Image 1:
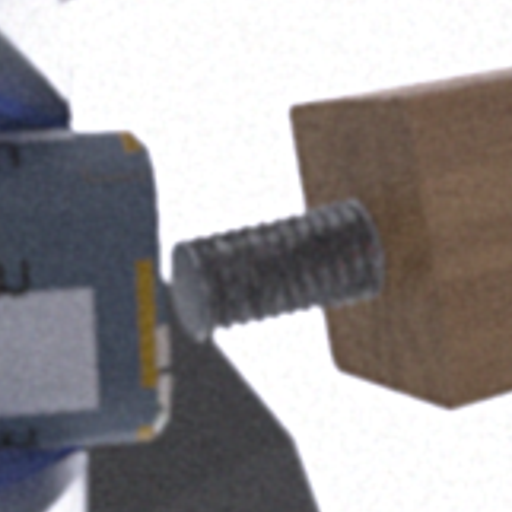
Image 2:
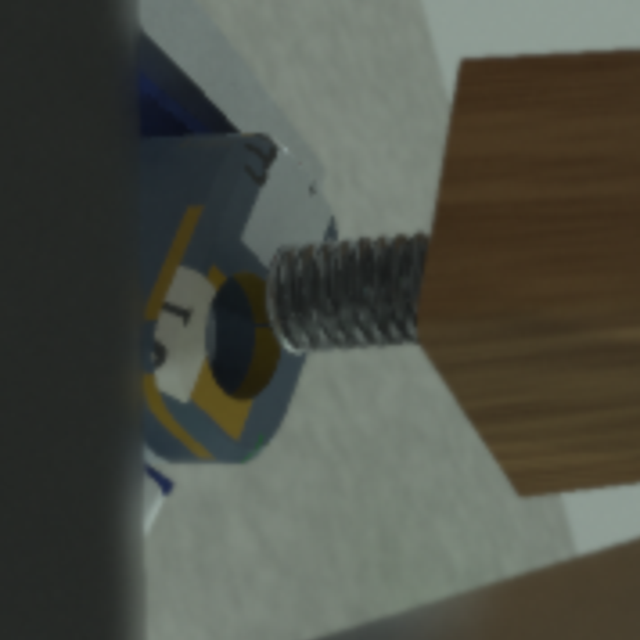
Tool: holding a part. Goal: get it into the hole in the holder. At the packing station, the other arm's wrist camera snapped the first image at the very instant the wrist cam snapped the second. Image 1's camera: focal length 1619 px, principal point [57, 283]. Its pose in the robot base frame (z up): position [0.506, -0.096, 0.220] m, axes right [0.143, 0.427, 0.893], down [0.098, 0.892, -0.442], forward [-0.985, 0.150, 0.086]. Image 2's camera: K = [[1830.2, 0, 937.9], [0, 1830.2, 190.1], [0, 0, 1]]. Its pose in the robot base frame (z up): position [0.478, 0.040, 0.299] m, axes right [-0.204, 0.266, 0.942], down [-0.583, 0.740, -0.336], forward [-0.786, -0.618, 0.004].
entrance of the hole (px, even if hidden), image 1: [149, 326]
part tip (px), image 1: [184, 289]
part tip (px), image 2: [289, 299]
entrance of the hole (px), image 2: [244, 336]
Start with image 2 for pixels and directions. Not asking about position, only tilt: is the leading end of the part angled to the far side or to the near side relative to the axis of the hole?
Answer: near side
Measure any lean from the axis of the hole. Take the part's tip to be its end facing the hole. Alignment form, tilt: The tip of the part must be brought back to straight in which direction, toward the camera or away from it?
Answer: The tip must be brought back 9° away from the camera.
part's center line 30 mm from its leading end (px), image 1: [474, 222]
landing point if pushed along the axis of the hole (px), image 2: [254, 300]
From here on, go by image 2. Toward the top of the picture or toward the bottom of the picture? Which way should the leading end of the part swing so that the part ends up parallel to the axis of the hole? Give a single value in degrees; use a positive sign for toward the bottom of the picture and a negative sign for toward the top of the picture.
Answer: -4
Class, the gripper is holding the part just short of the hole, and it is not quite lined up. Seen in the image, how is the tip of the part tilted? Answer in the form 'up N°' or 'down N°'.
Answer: down 4°
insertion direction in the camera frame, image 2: [-0.97, 0.03, 0.23]
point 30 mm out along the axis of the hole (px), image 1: [455, 303]
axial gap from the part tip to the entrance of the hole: 3.4 mm
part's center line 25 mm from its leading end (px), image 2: [568, 274]
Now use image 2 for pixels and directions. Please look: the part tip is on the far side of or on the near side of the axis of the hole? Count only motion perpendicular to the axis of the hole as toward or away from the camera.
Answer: far side
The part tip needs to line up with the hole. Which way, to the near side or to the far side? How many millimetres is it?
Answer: near side, 1.3 mm
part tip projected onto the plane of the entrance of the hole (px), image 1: [148, 292]
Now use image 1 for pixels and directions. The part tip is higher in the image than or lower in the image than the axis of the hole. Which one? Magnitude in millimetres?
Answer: higher, 3.2 mm
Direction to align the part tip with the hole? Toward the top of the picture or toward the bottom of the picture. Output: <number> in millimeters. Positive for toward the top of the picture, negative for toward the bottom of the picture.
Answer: -3.2
